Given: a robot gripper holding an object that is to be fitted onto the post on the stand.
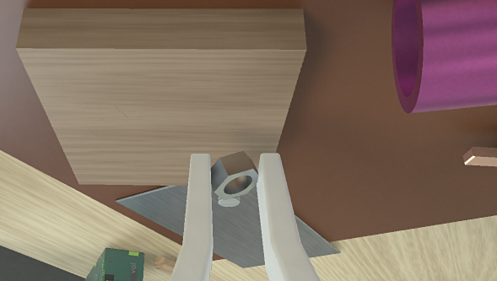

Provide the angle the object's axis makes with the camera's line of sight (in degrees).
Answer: 60°

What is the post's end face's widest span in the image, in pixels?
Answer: 21 px

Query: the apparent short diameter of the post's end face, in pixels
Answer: 9 px

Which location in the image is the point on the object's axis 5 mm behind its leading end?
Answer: [235, 180]

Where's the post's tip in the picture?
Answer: [229, 202]

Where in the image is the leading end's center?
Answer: [228, 166]

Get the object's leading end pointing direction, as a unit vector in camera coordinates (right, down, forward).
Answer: [-0.34, -0.80, 0.49]

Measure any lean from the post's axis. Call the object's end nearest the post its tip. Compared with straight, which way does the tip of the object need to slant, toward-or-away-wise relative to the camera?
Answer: Toward the camera

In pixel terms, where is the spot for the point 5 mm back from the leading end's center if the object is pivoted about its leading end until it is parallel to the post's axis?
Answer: [229, 182]

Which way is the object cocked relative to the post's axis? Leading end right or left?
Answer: left

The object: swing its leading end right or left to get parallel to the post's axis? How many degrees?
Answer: right, 22°

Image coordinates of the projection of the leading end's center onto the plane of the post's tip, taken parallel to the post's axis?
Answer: [228, 155]

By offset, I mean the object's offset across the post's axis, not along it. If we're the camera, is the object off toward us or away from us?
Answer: toward us

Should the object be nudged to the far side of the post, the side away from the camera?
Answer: Yes
